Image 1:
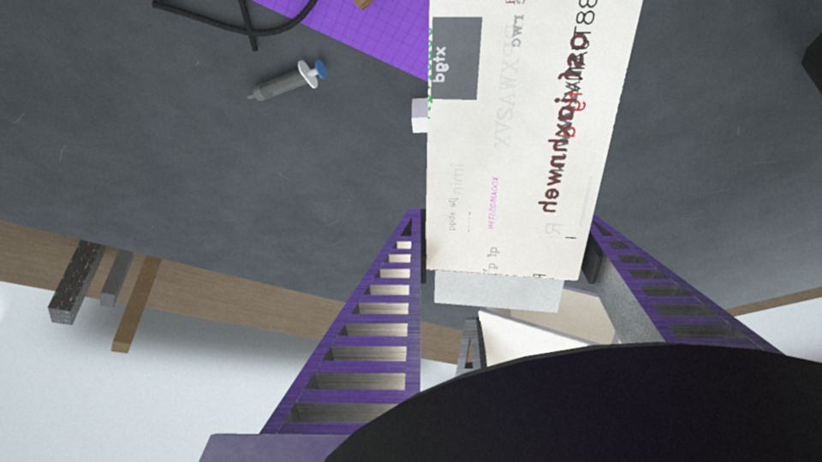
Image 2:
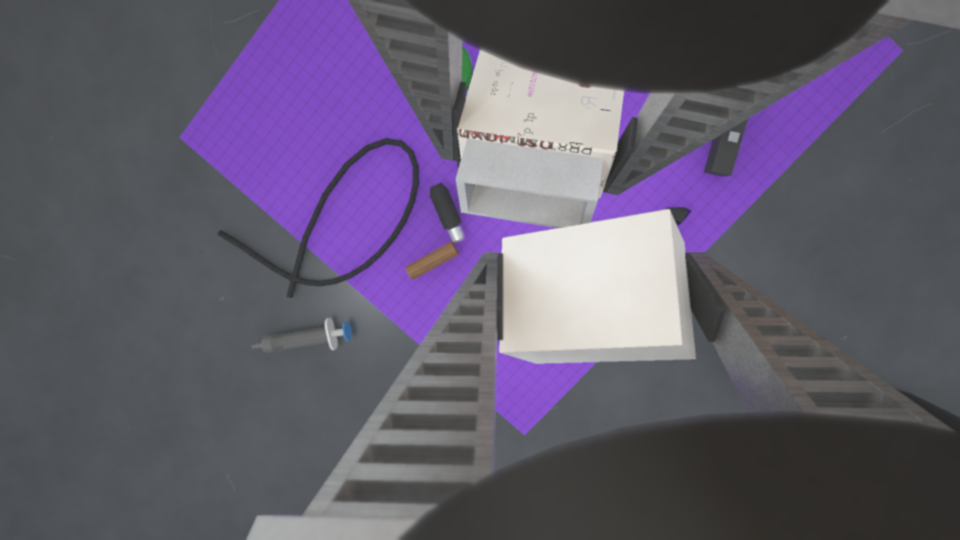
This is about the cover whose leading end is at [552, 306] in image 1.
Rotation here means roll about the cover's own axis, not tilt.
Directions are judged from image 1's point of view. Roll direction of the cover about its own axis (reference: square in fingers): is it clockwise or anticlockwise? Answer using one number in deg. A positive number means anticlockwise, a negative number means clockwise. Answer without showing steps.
-27
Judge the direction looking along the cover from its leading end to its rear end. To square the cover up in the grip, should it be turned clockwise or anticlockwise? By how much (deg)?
27° anticlockwise
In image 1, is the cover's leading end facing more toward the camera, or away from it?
Toward
